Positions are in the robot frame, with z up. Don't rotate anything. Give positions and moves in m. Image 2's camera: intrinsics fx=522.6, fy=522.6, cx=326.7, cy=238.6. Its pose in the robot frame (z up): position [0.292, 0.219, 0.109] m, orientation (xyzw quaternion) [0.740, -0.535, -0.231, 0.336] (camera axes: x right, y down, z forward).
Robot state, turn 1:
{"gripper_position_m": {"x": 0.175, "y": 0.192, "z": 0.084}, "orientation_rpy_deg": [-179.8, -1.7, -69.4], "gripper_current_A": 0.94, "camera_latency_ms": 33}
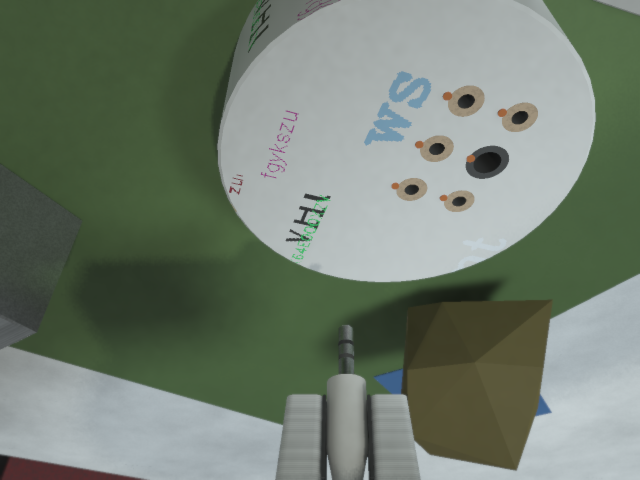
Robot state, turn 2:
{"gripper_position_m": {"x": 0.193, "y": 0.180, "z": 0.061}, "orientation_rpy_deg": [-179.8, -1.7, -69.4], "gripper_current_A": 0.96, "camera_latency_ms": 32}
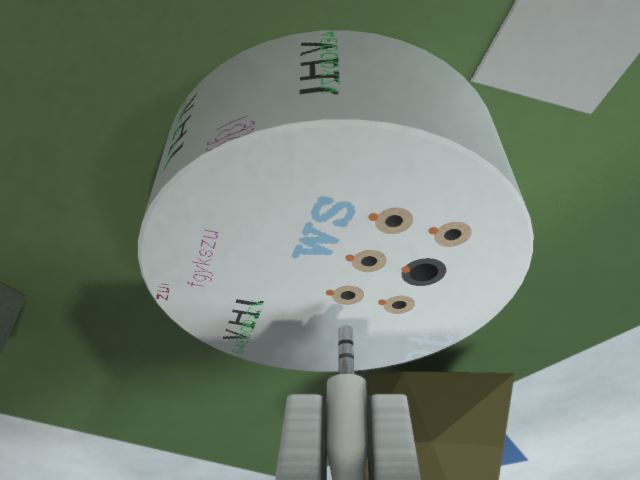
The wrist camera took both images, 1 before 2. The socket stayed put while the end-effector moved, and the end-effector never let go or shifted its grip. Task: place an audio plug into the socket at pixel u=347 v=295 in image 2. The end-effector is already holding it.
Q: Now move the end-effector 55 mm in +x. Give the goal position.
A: {"x": 0.248, "y": 0.180, "z": 0.061}
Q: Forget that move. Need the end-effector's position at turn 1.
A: {"x": 0.175, "y": 0.192, "z": 0.084}
